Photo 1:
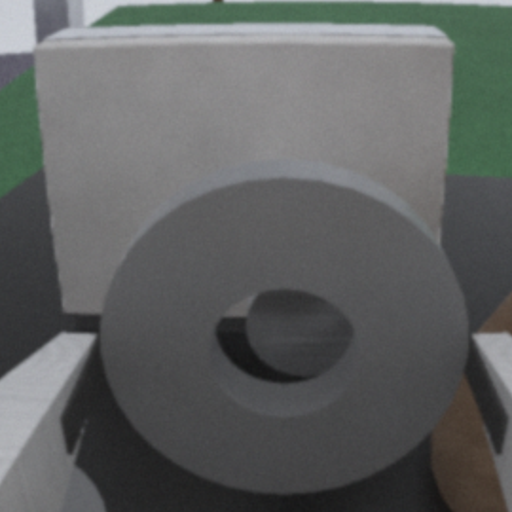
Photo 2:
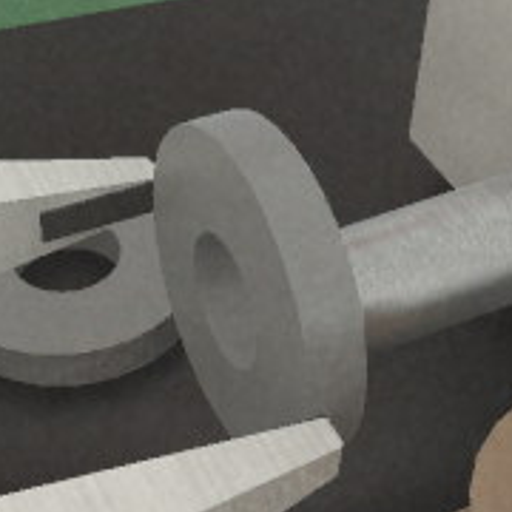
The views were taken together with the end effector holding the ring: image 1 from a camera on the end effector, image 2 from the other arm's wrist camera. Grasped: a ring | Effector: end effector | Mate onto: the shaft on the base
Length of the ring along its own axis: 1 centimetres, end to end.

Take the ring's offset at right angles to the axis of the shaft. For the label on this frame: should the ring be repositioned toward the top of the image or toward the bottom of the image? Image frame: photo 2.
Bottom
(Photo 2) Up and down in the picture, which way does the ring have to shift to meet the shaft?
Down
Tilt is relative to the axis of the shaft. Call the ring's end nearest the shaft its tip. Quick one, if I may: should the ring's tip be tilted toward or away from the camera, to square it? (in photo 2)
Toward
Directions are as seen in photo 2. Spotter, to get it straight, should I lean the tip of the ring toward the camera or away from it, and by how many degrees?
Toward the camera, 2°
